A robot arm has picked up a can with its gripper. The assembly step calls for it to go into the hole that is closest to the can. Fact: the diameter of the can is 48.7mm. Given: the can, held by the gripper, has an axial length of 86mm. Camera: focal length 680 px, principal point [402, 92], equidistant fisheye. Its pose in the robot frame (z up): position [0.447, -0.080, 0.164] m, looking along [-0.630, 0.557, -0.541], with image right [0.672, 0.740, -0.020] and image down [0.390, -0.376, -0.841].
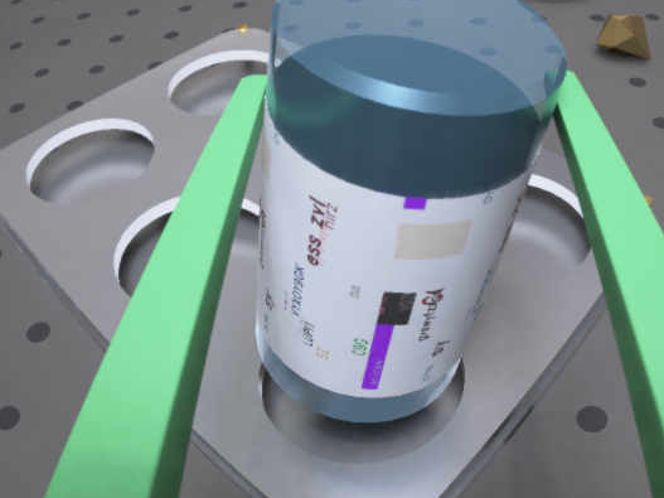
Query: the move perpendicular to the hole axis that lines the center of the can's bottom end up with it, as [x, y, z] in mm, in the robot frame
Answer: [0.6, -0.8, 0.0]

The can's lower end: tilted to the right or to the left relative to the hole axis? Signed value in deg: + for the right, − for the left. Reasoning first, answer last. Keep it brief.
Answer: Lower end at [358, 338]
50 mm back along its center line: [390, 183]
If it were straight, that would be at [341, 180]
The difference has a component of 48.1 px to the right
At about 5.28 px/mm, that's 48.1 / 5.28 = 9.1 mm
Its top leans asin(9.1 / 50) = 10° that way, so its lower end points to the left
=> -10

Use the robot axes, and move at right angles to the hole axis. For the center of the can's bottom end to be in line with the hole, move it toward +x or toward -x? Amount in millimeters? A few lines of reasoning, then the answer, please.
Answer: Move to the right ≈ -0.3 mm, along [0.57, 0.82, 0.00]
Move away from the viewer ≈ -0.9 mm, along [-0.82, 0.57, 0.00]
x: -0.3 × 0.57 + -0.9 × -0.82 = 0.6 mm
=> 0.6 mm +x

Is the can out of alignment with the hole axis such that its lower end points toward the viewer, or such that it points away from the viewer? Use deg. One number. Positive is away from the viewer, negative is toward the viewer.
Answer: +2

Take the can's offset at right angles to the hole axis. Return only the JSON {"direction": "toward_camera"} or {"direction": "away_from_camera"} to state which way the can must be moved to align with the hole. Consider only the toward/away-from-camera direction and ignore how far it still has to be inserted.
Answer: {"direction": "toward_camera"}

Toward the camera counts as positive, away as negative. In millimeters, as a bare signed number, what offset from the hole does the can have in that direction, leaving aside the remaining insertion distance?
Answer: -0.9

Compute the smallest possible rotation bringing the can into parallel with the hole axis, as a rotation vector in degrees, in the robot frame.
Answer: [8, -7, 0]

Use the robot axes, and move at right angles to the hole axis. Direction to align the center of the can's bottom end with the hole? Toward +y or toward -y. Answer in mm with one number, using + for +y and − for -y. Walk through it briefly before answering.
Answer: Move to the right ≈ -0.3 mm, along [0.57, 0.82, 0.00]
Move away from the viewer ≈ -0.9 mm, along [-0.82, 0.57, 0.00]
y: -0.3 × 0.82 + -0.9 × 0.57 = -0.8 mm
=> -0.8

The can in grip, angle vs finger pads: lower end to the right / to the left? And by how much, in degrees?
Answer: 11° left

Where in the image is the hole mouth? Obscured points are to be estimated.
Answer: [361, 372]

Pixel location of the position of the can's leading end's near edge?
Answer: [367, 419]

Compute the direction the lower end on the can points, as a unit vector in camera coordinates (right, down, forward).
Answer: [-0.16, 0.83, 0.54]

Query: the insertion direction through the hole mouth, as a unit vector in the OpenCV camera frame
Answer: [0.02, 0.84, 0.54]

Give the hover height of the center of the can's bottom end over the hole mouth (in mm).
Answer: 13.6

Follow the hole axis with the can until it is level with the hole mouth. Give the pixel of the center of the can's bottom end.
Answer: [361, 369]

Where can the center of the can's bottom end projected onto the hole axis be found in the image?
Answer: [357, 341]

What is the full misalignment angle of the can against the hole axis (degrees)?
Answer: 11
